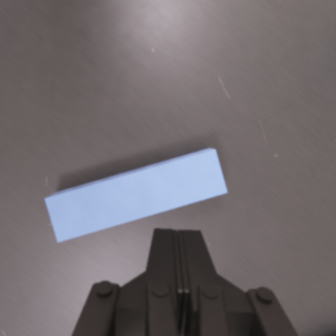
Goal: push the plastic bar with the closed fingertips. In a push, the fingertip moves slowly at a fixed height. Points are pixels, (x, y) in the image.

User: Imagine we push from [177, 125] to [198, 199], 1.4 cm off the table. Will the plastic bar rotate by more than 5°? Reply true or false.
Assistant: true

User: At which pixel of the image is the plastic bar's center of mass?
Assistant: [138, 192]

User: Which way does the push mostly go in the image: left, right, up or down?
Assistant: down
